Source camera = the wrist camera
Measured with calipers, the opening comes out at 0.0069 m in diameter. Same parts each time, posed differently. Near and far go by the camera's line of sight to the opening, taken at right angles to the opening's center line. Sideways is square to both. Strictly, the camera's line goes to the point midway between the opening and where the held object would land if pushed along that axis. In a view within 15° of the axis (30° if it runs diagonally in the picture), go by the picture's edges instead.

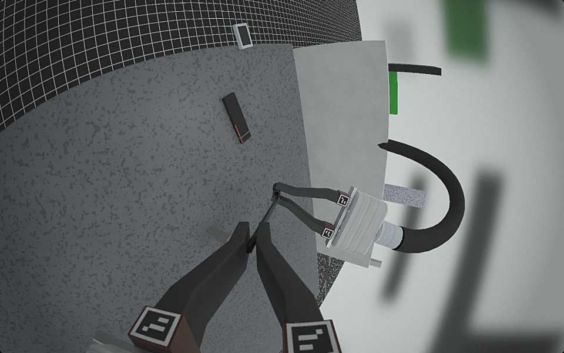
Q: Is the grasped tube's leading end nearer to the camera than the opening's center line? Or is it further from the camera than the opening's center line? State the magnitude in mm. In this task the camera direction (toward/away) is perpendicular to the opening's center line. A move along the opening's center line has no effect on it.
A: Further, 0.2 mm

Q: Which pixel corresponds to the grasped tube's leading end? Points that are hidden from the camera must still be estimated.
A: (277, 198)

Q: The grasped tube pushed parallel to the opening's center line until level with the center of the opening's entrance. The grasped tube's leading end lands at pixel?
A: (278, 194)

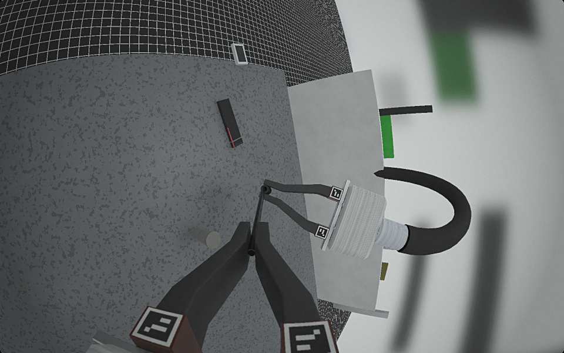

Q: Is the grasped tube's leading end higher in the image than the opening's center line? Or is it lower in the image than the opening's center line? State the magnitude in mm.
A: Higher, 0.1 mm

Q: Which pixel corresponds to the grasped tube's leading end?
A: (263, 188)

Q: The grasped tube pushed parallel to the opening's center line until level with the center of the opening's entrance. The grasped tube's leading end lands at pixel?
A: (263, 188)

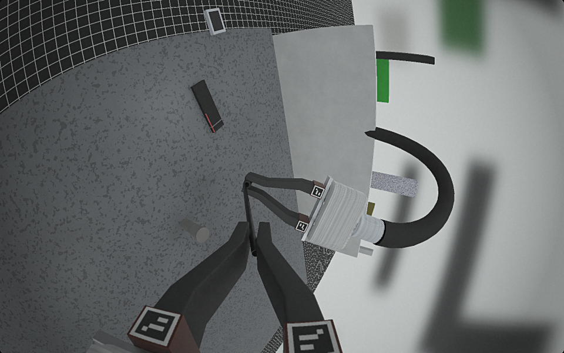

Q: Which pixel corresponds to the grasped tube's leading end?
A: (244, 186)

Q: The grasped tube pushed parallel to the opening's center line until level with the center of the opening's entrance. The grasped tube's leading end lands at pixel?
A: (245, 184)

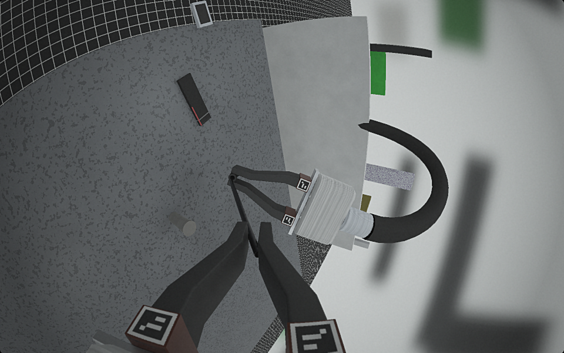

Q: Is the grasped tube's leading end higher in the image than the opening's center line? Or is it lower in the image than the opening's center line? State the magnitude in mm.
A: Lower, 2.3 mm

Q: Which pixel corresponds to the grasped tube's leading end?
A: (231, 181)

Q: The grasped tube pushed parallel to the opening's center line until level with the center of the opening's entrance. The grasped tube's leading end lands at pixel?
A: (232, 179)

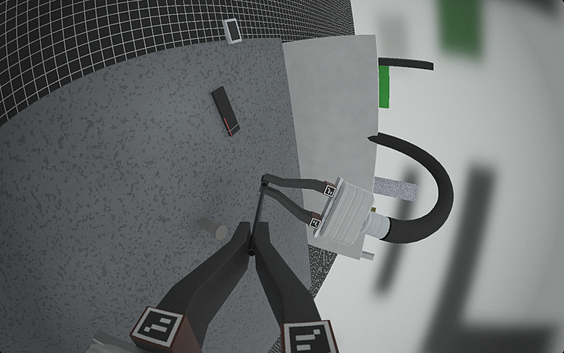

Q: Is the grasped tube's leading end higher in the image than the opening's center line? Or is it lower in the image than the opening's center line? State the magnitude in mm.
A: Higher, 1.9 mm

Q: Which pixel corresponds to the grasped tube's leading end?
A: (263, 188)

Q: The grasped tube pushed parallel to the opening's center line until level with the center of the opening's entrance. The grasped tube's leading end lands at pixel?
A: (264, 183)

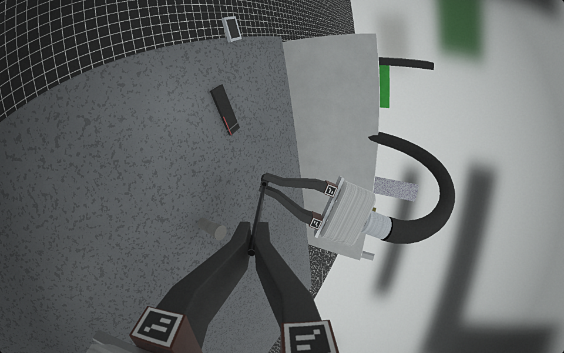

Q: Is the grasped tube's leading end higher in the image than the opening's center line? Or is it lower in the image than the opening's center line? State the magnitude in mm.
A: 0.0 mm

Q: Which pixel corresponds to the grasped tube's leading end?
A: (263, 188)

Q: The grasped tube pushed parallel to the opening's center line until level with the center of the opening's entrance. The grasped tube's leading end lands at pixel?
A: (264, 184)

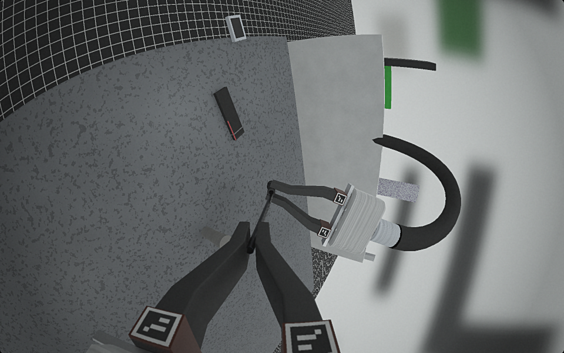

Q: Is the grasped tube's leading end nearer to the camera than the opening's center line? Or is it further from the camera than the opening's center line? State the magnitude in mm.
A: Further, 2.6 mm

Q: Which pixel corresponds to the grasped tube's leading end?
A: (271, 196)

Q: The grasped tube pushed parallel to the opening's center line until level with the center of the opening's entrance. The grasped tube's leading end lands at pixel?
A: (271, 194)

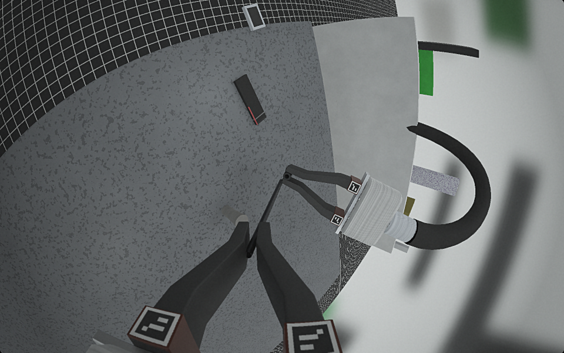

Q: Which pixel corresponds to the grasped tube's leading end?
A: (281, 180)

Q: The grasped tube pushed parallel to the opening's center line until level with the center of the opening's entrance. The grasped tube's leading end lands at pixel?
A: (284, 175)
